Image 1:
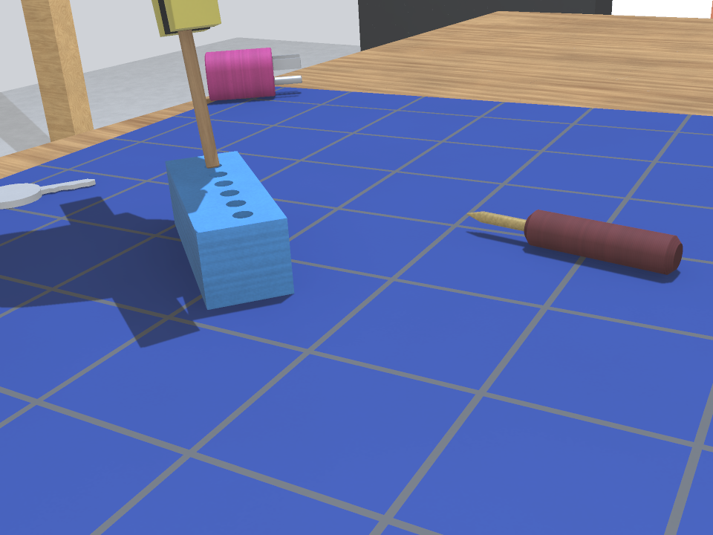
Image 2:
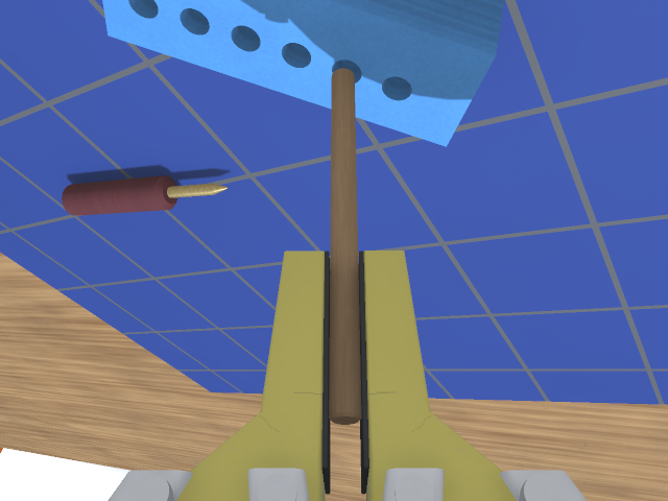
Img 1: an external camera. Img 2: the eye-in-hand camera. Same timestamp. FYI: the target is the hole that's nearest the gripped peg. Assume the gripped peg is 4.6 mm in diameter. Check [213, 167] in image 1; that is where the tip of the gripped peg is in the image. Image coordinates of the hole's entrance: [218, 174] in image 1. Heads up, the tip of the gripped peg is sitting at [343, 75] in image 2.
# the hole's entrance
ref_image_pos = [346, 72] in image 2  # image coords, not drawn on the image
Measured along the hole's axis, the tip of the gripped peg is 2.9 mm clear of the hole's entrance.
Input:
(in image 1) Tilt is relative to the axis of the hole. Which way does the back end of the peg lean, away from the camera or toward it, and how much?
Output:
Away from the camera, 13.0 degrees.
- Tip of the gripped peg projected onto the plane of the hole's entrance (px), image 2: [346, 66]
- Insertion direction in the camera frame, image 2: [0.24, -0.82, 0.53]
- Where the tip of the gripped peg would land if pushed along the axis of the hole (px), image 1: [214, 175]
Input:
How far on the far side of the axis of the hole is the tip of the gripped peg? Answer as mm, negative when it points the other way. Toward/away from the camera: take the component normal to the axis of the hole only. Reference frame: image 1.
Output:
-0.6
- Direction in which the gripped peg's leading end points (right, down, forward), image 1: [0.17, 0.96, 0.21]
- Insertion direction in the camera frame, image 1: [0.06, 0.91, 0.41]
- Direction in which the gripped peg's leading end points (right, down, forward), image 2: [0.00, -0.84, 0.54]
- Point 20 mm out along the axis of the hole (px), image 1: [210, 117]
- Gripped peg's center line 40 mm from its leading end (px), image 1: [188, 48]
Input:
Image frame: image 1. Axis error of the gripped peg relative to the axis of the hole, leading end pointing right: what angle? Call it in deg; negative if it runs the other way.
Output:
4.4
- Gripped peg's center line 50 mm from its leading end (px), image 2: [344, 293]
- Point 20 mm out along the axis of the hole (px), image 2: [322, 142]
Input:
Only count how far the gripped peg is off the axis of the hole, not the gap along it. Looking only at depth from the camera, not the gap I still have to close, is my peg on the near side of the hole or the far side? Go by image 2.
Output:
It's on the near side.
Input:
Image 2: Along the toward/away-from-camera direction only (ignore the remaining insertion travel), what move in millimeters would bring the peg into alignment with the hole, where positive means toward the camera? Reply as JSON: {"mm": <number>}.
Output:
{"mm": -1.4}
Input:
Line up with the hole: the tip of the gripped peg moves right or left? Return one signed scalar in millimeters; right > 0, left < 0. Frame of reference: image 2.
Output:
0.4
